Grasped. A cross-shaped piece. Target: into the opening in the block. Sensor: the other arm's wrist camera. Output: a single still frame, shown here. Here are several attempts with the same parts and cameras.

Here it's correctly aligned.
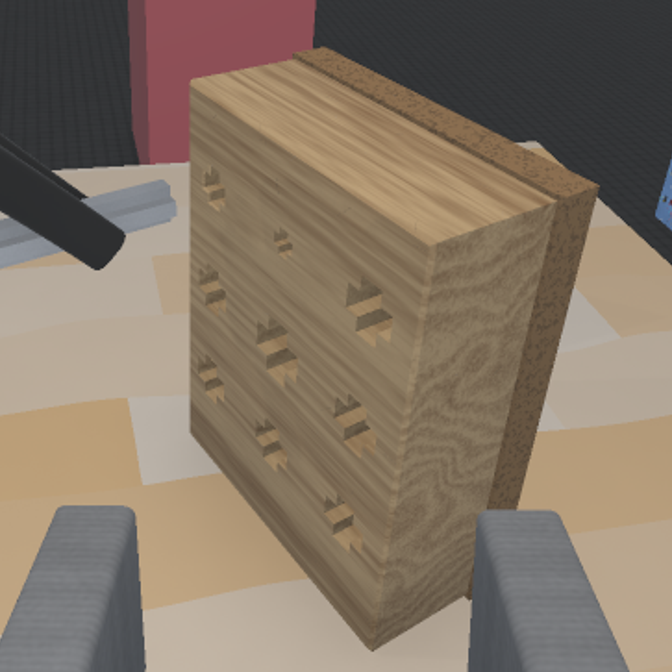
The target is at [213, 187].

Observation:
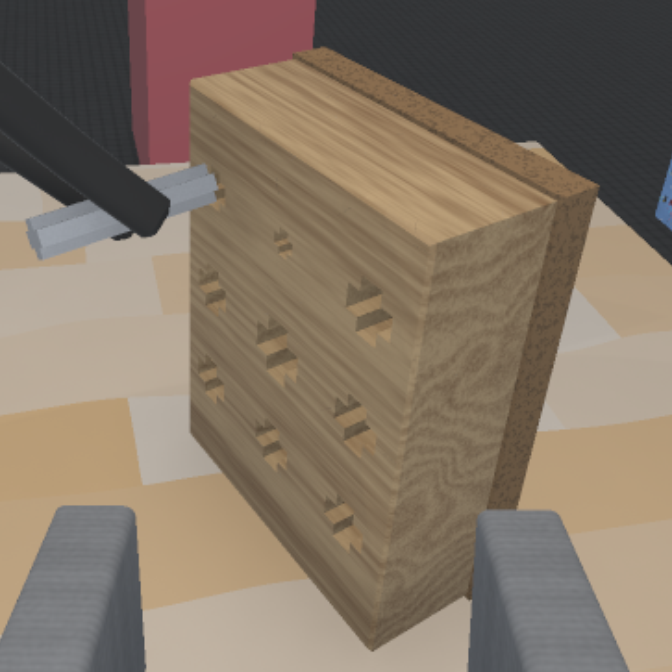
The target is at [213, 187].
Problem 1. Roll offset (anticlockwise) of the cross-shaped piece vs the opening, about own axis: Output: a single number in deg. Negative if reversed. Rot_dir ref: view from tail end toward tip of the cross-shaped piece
29.8
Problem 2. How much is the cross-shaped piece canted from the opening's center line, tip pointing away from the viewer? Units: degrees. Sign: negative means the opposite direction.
-1.9
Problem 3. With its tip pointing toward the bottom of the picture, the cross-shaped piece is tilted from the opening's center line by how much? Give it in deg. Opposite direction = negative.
-3.1
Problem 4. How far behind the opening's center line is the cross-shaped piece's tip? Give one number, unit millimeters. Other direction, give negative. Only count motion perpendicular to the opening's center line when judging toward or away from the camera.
-1
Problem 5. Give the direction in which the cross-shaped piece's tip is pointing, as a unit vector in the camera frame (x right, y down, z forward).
[0.84, -0.31, 0.46]

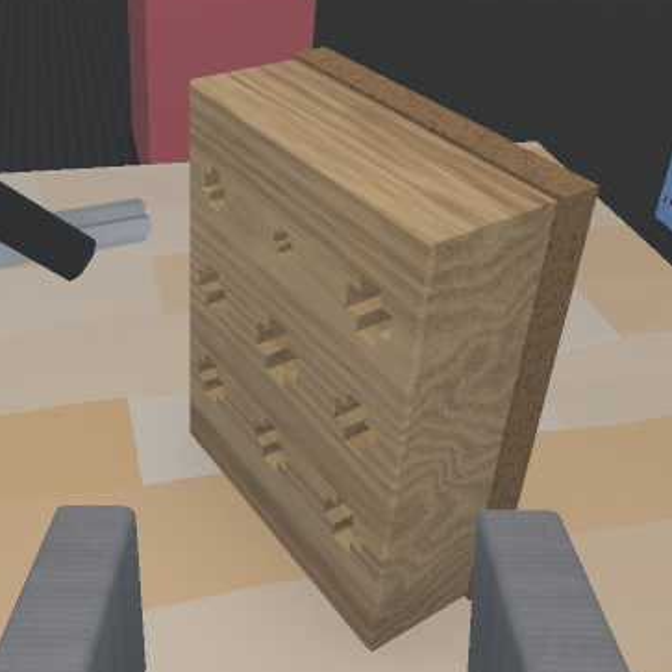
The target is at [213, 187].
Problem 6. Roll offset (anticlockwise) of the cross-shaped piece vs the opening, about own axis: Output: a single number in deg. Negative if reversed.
10.5
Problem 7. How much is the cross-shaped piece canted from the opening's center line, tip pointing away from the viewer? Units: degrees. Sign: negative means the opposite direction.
-2.2
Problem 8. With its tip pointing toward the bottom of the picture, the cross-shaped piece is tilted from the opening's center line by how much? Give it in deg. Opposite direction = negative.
4.9
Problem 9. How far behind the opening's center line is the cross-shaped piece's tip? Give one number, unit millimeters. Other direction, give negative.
3
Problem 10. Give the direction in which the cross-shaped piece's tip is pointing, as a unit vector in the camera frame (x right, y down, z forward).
[0.87, -0.17, 0.46]

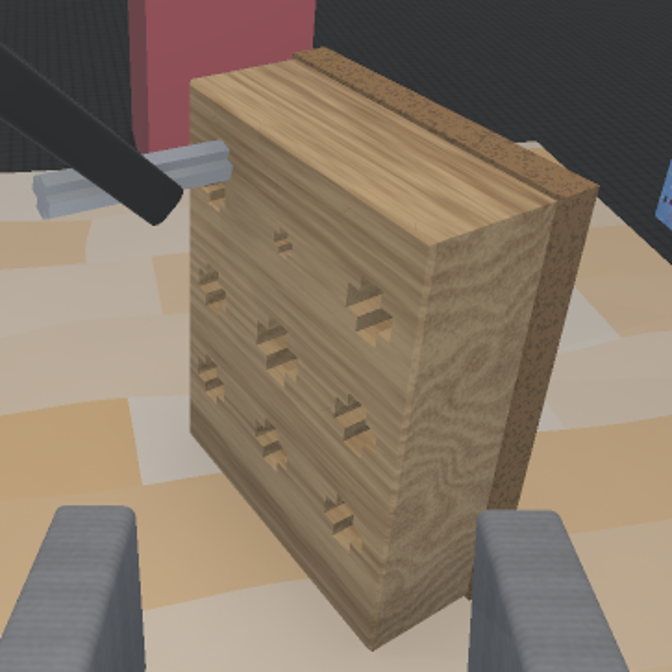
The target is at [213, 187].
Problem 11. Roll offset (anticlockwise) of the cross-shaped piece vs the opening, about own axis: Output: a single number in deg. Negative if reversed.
-16.0
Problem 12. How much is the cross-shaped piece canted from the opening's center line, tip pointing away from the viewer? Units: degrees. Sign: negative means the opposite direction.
0.2
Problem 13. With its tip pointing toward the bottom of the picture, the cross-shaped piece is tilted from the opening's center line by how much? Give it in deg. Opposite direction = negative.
2.1
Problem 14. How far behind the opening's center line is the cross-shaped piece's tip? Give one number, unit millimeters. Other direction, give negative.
-10
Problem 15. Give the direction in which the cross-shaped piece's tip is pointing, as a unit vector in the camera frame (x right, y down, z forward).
[0.84, -0.22, 0.49]

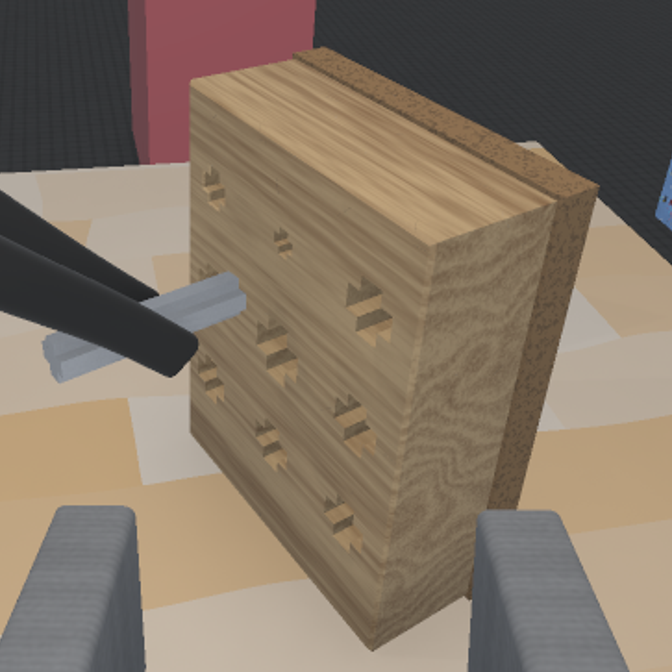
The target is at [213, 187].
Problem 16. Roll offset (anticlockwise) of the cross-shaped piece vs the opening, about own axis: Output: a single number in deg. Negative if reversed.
5.1
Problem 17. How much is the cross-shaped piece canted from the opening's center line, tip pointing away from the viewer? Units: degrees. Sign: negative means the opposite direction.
0.8
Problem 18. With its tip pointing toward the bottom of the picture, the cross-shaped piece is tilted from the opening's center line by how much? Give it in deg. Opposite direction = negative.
-1.5
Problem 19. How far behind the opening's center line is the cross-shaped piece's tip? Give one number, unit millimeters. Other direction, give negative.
-15
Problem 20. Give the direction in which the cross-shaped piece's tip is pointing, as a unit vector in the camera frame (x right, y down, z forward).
[0.82, -0.28, 0.50]

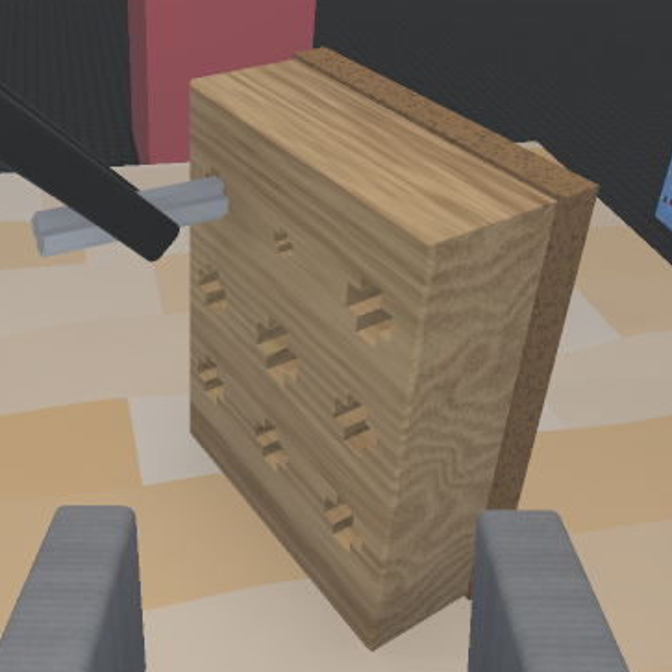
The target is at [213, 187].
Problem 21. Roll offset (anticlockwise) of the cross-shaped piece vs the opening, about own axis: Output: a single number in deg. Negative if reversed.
0.0
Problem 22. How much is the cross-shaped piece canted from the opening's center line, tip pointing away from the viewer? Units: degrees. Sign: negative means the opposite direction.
-4.5
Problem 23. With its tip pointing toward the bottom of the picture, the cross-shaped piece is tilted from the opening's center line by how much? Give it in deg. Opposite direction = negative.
3.1
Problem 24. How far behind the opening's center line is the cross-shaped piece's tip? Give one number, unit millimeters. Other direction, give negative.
-3
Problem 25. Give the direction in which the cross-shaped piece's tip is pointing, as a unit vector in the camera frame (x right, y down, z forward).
[0.88, -0.21, 0.42]

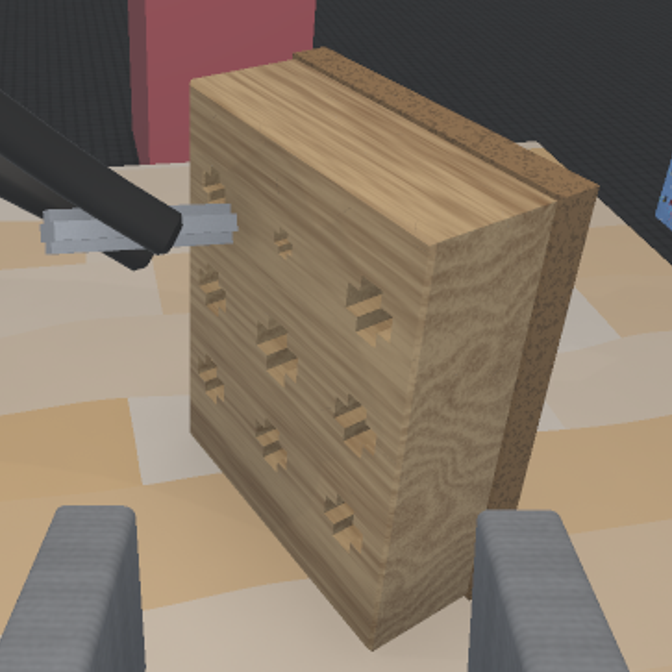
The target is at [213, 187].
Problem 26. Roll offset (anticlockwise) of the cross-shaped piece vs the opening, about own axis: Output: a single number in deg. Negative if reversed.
30.7
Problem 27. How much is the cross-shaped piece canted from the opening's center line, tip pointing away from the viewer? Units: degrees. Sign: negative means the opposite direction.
2.3
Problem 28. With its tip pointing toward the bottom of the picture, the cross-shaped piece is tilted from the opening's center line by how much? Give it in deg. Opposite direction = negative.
11.7
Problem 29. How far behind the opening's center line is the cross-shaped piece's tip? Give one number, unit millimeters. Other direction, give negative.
-5
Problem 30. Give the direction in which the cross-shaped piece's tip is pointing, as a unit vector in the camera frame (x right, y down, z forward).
[0.85, -0.05, 0.52]

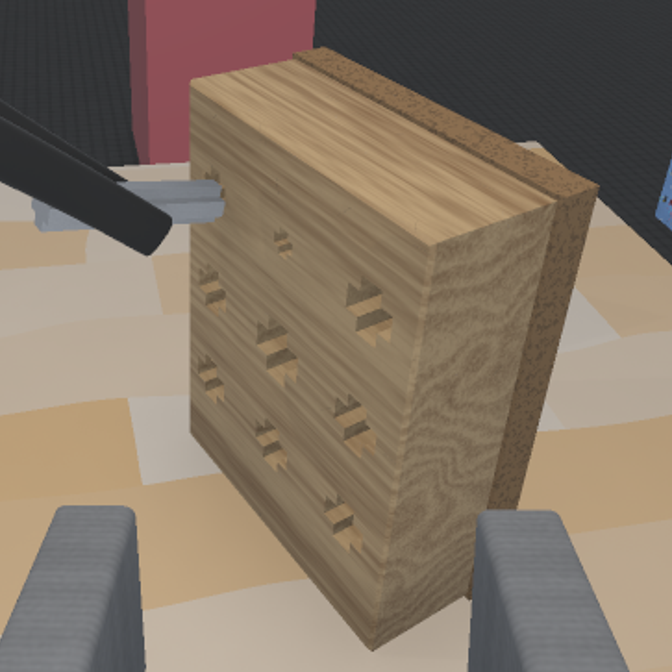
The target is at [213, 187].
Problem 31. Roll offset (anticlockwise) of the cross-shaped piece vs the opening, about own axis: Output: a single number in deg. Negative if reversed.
0.0
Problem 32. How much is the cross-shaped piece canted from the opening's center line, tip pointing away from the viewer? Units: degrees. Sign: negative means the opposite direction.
6.5
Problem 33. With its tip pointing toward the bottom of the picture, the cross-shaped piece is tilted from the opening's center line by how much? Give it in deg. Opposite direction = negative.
10.8
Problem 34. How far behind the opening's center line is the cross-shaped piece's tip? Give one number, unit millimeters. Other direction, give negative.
-1
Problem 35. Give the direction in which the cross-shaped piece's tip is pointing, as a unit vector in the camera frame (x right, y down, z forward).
[0.81, -0.06, 0.58]
